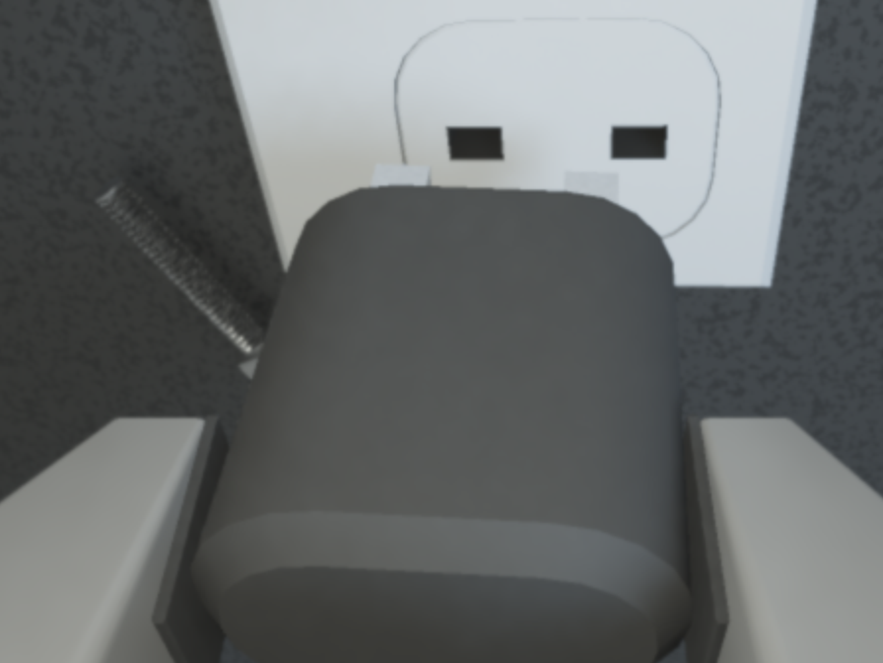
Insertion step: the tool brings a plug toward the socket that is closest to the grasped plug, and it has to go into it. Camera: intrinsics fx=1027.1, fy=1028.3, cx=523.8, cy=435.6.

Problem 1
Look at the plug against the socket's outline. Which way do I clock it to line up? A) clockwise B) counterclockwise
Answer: B
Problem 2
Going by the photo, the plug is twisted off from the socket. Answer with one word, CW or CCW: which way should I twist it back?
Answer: CCW
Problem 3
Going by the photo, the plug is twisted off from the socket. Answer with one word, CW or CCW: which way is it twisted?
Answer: CW
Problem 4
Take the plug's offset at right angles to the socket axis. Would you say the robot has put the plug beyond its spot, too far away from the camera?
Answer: No
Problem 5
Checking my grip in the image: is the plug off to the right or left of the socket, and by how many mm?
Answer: Left, 7 mm
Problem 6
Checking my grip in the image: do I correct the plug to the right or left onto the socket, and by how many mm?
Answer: Right, 7 mm
